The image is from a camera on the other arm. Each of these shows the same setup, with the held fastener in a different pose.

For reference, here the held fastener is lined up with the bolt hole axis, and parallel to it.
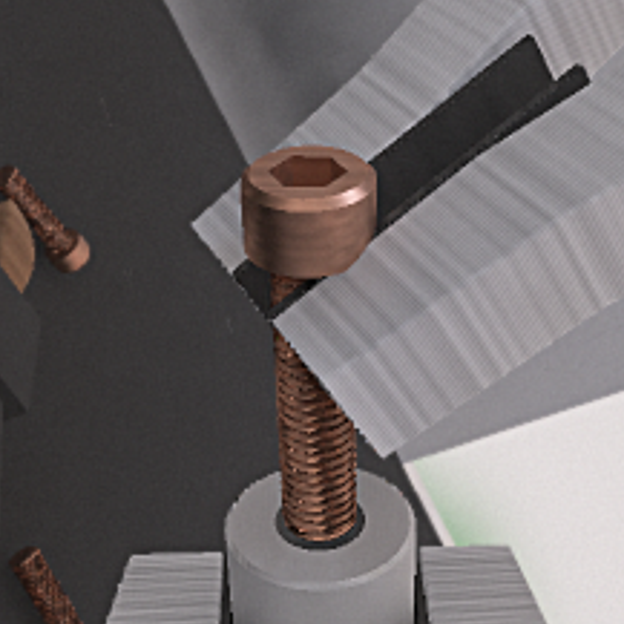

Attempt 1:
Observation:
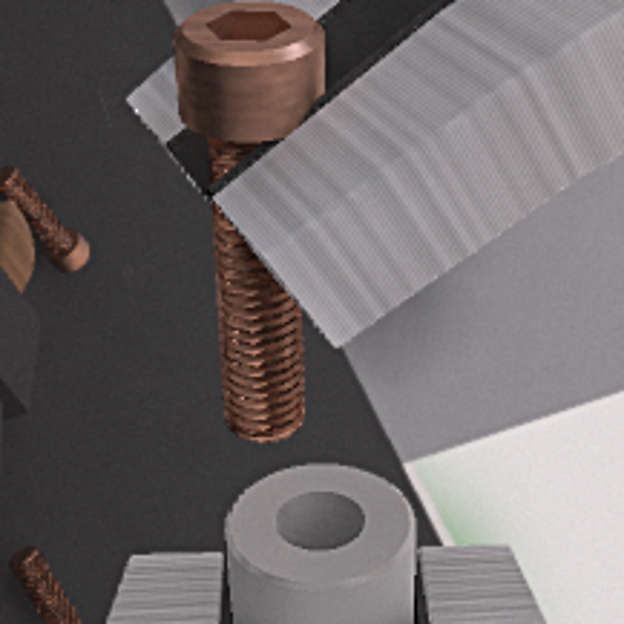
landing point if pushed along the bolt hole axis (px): (271, 535)

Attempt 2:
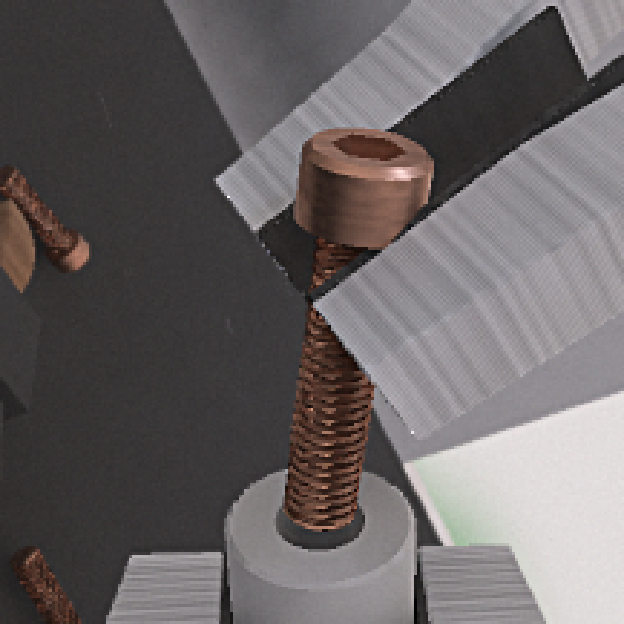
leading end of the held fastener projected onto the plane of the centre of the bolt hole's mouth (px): (318, 517)

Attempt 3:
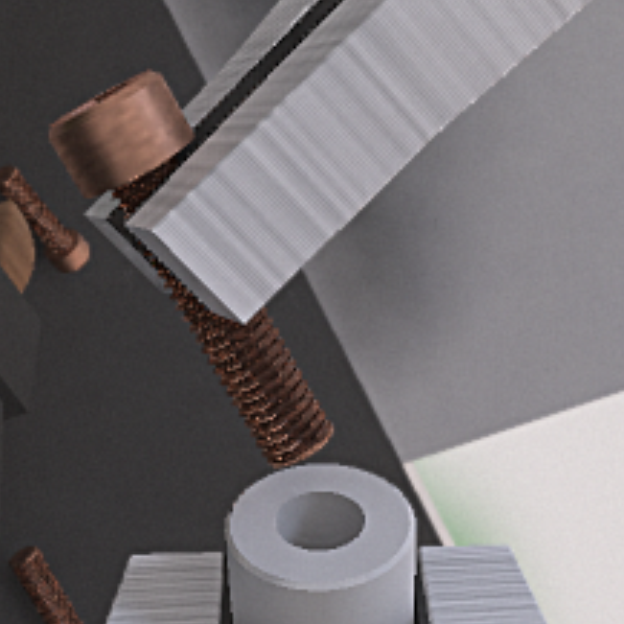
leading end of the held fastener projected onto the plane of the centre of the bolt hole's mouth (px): (303, 508)

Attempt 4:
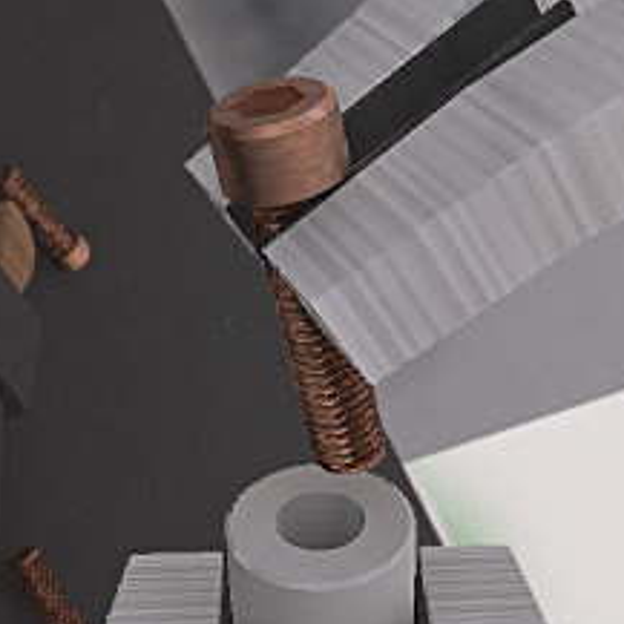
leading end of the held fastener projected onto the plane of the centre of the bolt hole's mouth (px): (351, 493)
